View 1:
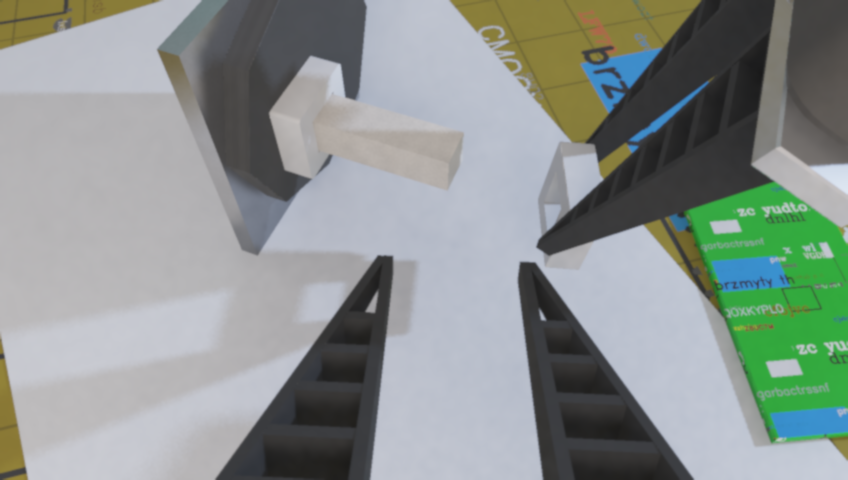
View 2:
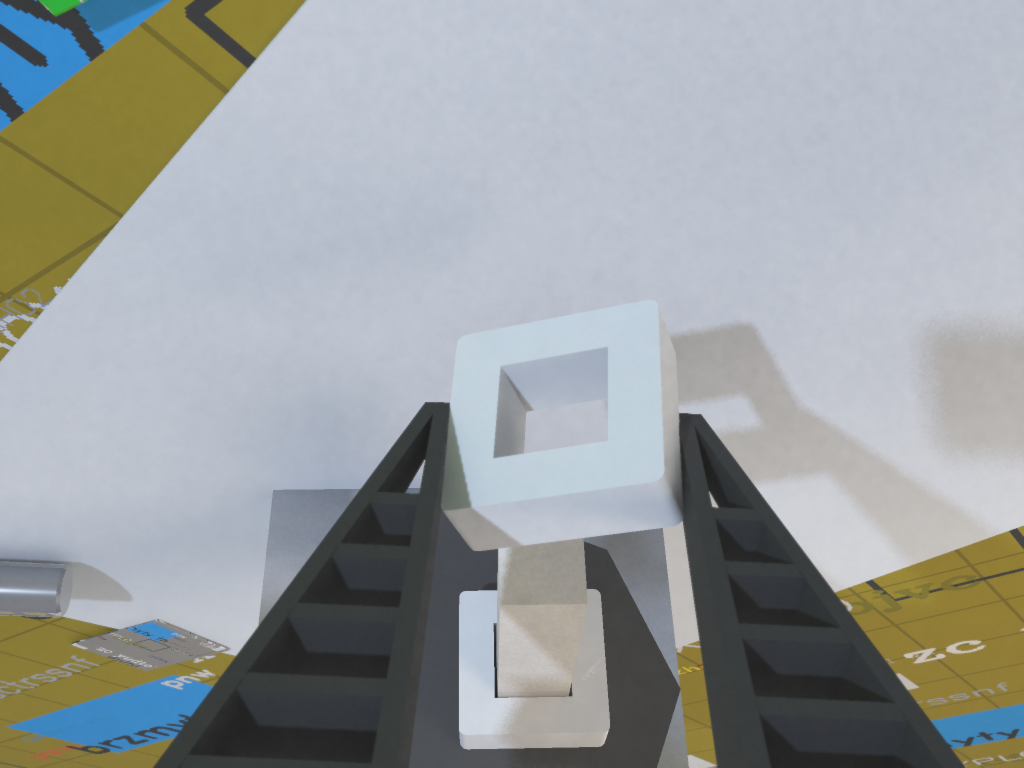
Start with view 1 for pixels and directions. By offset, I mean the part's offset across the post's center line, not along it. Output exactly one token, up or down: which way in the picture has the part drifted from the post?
down
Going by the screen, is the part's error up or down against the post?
The error is down on the screen.
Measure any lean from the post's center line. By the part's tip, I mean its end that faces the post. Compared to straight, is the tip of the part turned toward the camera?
Yes
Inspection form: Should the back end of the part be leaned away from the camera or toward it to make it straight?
The back end should be leaned 18° toward the camera.
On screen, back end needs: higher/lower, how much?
Lower, 12°
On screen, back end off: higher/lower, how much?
Higher, 12°
